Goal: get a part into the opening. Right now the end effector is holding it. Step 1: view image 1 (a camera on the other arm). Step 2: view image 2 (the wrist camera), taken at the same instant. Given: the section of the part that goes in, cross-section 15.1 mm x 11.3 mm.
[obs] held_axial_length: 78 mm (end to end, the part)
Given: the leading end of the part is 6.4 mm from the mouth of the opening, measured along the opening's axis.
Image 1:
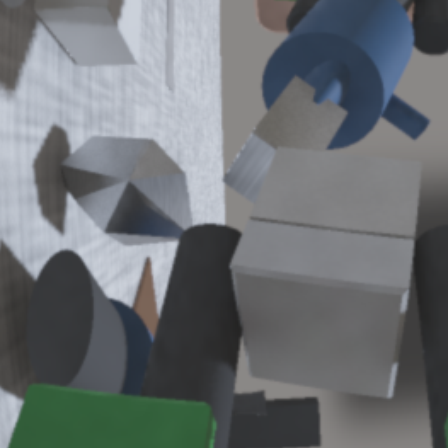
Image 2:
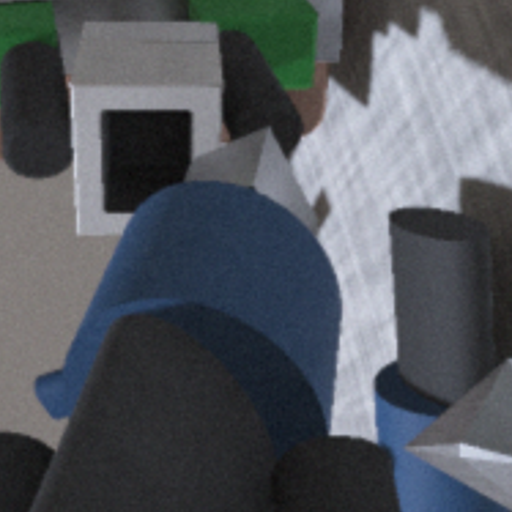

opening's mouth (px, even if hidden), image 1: (347, 215)
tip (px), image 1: (263, 177)
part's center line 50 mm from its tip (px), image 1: (359, 37)
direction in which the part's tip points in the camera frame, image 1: [-0.38, 0.53, -0.76]
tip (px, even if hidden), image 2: (257, 186)
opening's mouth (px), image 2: (146, 163)
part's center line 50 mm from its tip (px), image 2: (191, 435)
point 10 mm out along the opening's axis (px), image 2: (144, 199)
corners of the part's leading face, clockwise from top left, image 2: (197, 157), (268, 127), (315, 216), (245, 242)
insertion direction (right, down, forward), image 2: [0.03, -0.53, 0.85]
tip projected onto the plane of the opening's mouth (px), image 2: (253, 163)
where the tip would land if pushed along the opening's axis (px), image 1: (252, 203)
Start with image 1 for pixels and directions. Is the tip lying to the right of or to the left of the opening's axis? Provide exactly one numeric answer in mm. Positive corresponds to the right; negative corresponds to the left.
-14.6
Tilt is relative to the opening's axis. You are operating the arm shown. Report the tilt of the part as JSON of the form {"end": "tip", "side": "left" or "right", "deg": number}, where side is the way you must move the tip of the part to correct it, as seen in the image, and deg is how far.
{"end": "tip", "side": "right", "deg": 9.9}
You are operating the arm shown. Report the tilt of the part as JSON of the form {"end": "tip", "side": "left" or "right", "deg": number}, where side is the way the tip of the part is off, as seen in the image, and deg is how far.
{"end": "tip", "side": "left", "deg": 9.9}
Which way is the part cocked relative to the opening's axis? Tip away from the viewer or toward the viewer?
away
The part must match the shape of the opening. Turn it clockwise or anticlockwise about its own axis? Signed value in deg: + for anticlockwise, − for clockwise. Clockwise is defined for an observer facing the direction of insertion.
-30.0
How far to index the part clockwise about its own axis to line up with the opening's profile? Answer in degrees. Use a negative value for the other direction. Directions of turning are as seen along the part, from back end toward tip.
30.0
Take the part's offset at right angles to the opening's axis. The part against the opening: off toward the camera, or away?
away
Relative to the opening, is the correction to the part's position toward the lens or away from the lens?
Toward the lens
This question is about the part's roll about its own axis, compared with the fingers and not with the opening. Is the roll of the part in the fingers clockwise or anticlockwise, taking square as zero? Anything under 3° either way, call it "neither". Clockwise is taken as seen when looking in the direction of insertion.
anticlockwise
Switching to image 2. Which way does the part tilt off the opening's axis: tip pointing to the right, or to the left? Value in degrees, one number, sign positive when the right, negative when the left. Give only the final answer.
10.6
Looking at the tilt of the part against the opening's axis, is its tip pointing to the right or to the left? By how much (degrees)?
right, 10.6°
